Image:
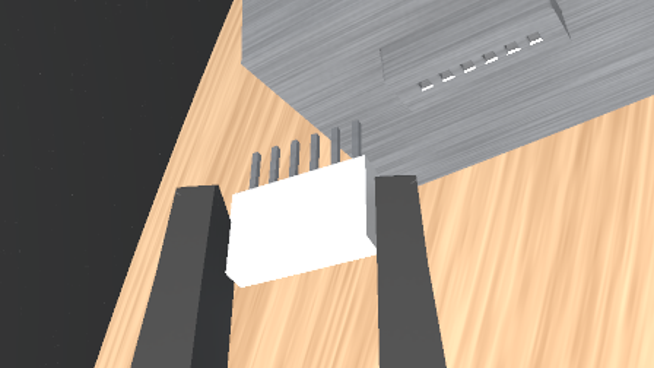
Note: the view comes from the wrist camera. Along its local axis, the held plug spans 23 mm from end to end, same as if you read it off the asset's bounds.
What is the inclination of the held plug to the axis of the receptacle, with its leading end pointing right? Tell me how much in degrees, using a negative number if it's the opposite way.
+3

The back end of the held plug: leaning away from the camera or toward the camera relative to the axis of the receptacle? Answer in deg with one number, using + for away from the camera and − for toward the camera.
-6

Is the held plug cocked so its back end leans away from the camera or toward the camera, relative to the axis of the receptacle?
toward

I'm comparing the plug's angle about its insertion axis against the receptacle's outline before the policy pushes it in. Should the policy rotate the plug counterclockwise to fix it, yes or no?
Yes.

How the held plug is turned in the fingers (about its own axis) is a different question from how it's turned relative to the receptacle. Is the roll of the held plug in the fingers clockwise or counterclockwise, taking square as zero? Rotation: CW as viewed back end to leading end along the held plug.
counterclockwise

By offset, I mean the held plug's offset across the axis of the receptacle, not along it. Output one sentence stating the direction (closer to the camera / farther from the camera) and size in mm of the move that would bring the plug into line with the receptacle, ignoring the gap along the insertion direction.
Move it 13 mm closer to the camera.
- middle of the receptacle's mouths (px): [478, 62]
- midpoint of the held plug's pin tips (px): [305, 139]
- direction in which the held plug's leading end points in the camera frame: [0.02, -0.78, 0.62]

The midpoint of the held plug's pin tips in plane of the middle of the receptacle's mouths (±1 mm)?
yes
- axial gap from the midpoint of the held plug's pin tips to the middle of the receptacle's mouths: 0 mm
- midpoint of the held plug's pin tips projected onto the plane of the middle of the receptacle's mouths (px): [305, 137]
